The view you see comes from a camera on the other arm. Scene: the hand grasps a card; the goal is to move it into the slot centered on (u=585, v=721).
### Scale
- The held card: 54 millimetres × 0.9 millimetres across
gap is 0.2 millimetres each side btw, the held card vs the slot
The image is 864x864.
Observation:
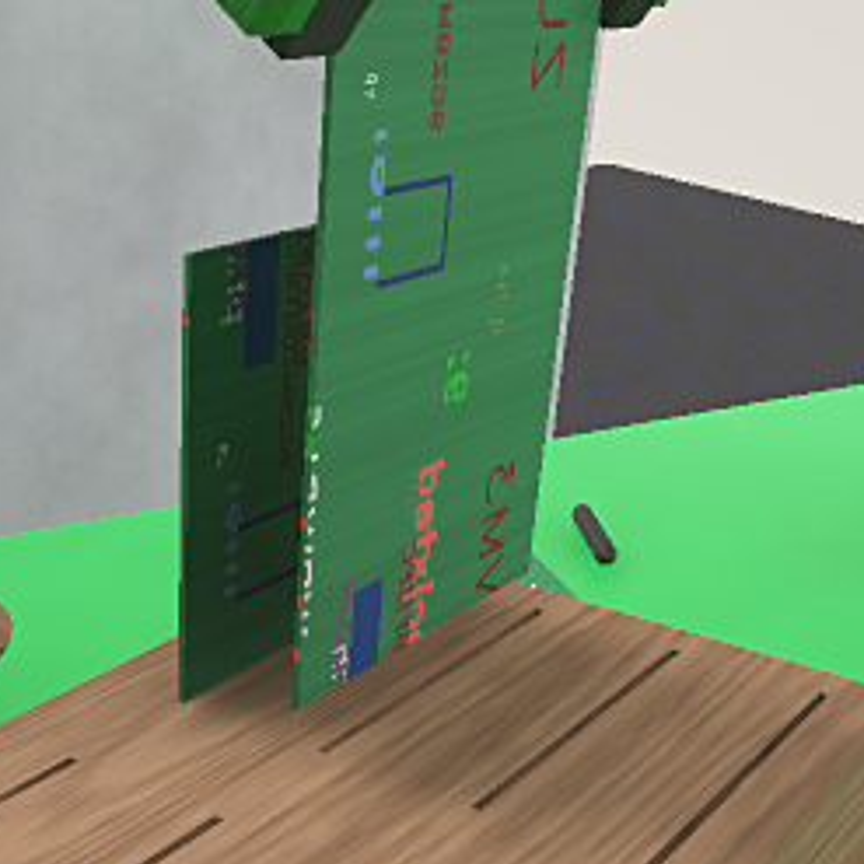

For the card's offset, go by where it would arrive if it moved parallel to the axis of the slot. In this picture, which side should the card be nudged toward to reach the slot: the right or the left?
It should be nudged toward the right.
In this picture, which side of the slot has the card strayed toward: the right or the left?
It has strayed toward the left.
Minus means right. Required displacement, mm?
-21.0 mm
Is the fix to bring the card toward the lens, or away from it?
Toward the lens, 5.3 mm.
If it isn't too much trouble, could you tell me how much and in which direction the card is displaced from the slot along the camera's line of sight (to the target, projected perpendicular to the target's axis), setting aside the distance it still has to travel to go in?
5.3 mm away from the camera
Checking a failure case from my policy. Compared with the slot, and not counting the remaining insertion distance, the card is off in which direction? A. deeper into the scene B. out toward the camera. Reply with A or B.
A
